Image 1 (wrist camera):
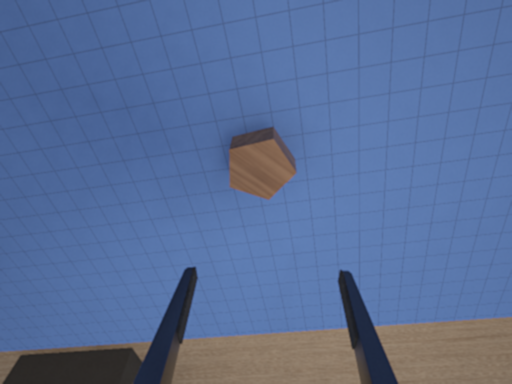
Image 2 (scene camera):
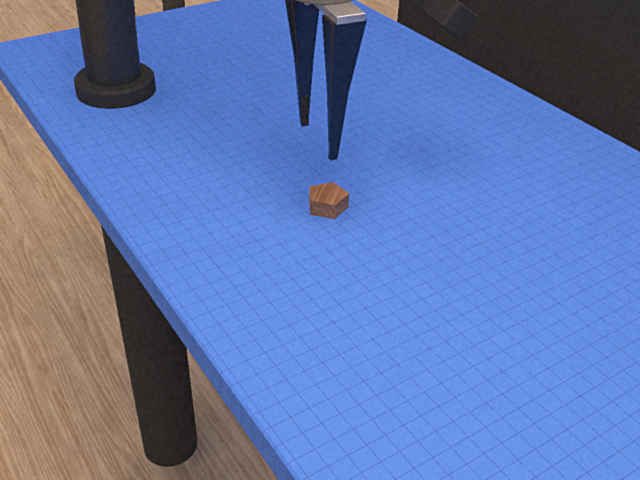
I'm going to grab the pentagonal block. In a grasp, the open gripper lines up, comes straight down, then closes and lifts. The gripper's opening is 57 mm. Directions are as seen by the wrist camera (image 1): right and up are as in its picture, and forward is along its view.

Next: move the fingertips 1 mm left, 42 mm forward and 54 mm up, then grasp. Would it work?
Yes

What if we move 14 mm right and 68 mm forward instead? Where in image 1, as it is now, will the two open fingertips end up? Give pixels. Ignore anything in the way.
(239, 245) and (332, 247)

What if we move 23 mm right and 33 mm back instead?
(254, 298) and (444, 303)

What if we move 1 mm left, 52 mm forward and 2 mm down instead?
(212, 253) and (313, 255)

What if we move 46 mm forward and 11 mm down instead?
(212, 271) and (316, 273)

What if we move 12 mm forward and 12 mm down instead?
(201, 291) and (331, 295)
